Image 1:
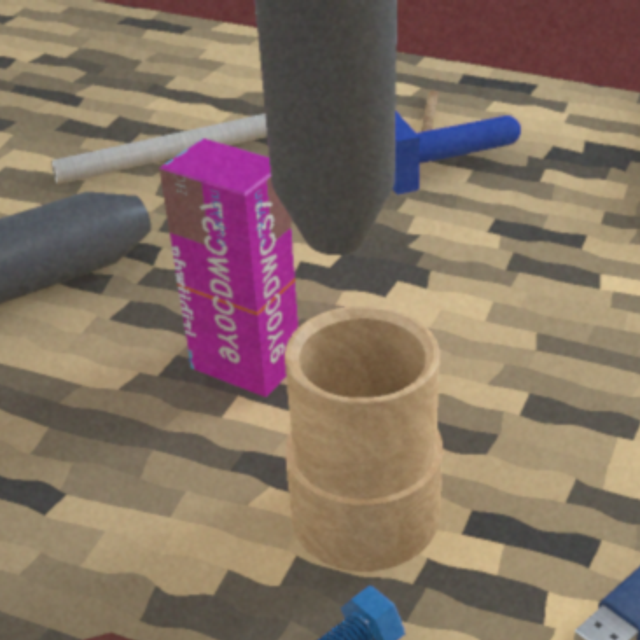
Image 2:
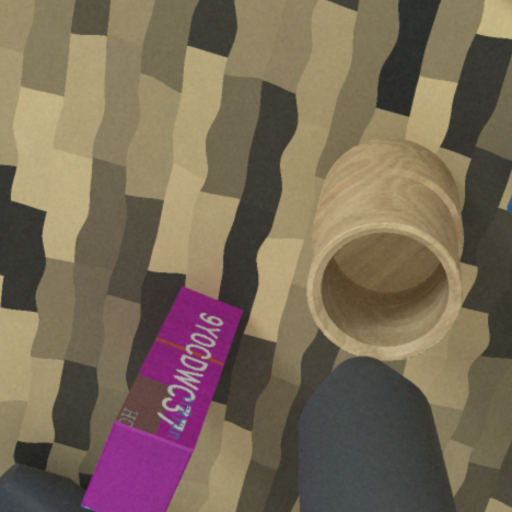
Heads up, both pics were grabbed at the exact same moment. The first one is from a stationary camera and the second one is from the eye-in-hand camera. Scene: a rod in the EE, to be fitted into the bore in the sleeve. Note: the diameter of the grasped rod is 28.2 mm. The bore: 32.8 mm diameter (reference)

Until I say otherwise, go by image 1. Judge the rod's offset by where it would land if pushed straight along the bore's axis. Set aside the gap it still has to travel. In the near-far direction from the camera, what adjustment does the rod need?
Move it nearer the camera.

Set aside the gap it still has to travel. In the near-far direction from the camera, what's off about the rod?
It's too far from the camera.

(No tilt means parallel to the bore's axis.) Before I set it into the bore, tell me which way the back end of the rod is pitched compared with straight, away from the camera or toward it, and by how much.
Toward the camera by 7°

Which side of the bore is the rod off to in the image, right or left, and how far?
Left, 5.9 mm

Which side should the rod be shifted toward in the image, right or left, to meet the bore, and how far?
Right, 5.9 mm

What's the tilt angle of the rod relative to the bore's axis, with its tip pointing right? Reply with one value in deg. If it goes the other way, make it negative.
0
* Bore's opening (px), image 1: [362, 351]
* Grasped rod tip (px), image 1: [335, 235]
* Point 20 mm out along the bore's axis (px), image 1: [361, 287]
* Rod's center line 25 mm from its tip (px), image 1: [331, 147]
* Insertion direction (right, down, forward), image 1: [-0.03, 0.74, 0.68]
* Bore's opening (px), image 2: [384, 294]
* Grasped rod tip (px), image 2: [361, 384]
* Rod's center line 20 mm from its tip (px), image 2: [367, 436]
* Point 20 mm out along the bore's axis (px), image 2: [382, 334]
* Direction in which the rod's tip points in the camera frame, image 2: [-0.12, -0.42, 0.90]
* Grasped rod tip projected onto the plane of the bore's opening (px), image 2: [367, 317]
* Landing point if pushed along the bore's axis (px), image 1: [339, 338]
